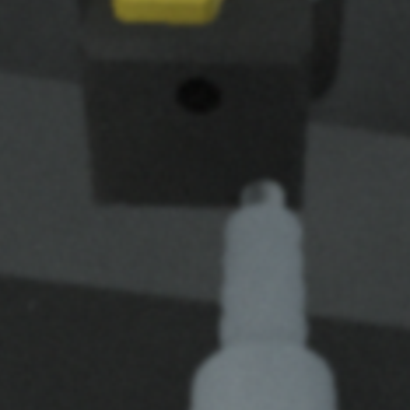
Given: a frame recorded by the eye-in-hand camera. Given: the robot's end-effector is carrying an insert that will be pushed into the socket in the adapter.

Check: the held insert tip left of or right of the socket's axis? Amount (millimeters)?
Right, 9 mm
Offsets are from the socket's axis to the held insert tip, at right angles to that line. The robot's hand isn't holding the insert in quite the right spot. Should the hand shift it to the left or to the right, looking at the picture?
It should shift it to the left.
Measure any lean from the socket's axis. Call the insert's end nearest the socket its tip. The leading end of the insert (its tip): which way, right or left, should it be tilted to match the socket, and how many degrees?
Right, 2°
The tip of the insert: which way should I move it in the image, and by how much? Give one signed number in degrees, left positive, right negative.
-2°
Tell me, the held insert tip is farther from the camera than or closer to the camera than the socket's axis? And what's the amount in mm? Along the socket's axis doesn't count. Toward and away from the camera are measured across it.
Farther, 5 mm
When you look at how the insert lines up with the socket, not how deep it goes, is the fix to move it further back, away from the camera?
No
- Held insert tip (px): (263, 196)
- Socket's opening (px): (198, 97)
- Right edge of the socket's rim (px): (221, 100)
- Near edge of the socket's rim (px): (200, 79)
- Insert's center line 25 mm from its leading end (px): (263, 364)
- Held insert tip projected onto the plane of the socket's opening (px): (265, 138)
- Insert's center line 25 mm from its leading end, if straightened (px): (255, 364)
